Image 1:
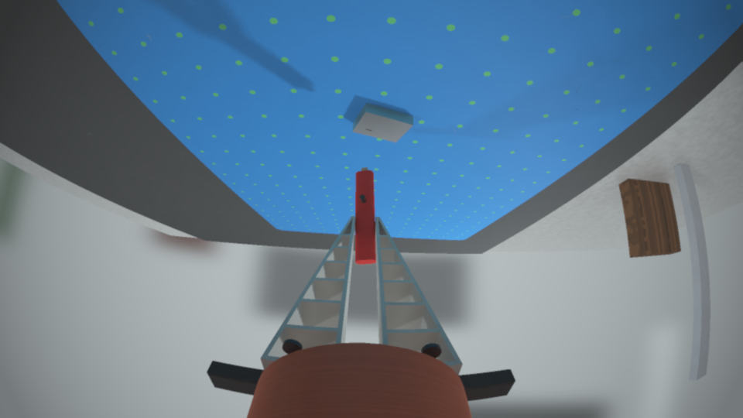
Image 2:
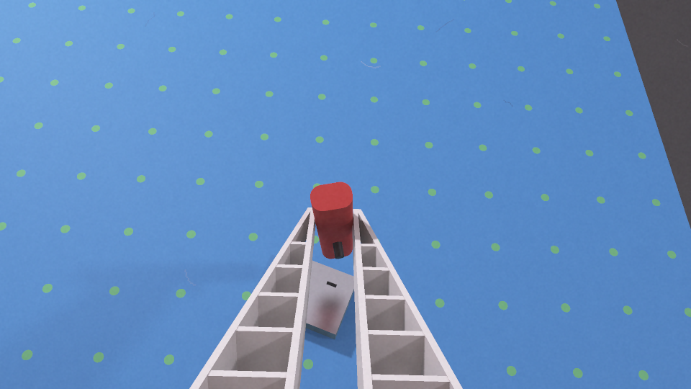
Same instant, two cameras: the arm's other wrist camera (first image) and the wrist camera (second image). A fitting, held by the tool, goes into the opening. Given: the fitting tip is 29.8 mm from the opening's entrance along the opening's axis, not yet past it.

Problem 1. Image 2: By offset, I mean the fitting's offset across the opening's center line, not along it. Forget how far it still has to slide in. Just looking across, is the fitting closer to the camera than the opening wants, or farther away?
farther away
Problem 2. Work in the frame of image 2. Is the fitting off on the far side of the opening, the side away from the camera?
Yes
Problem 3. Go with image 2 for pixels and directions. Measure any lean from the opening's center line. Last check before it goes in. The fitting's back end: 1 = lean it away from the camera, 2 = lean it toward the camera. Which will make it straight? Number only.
1
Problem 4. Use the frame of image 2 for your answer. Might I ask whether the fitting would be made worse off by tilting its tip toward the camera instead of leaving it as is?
No
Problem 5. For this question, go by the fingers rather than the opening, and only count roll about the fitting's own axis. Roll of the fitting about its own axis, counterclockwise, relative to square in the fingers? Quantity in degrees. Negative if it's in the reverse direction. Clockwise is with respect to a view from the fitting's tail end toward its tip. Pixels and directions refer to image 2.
11
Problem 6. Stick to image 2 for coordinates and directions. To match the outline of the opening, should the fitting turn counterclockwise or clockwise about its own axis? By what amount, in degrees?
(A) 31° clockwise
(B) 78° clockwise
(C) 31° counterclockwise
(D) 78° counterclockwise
A
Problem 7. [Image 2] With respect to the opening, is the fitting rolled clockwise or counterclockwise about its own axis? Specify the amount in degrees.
counterclockwise, 31°
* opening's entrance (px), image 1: (368, 130)
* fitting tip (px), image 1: (364, 167)
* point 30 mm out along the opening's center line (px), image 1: (366, 166)
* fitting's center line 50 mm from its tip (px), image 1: (365, 232)
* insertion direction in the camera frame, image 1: [0.05, -0.95, 0.29]
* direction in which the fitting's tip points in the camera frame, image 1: [-0.02, -0.88, 0.47]
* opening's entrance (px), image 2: (331, 284)
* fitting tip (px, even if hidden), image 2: (337, 250)
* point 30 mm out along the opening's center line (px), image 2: (334, 258)
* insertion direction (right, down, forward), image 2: [-0.06, 0.50, 0.86]
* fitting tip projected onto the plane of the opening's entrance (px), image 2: (334, 277)
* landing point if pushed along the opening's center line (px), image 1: (366, 132)
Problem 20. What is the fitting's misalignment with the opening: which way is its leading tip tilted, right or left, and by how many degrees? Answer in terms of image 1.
Left, 4 degrees
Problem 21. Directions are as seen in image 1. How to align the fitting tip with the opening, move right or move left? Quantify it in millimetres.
right, 1.2 mm
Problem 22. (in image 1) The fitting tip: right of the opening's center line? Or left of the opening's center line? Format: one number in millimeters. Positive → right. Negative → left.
-1.2
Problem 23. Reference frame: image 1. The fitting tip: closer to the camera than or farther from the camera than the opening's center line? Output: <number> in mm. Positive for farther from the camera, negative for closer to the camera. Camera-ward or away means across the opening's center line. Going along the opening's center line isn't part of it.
3.6
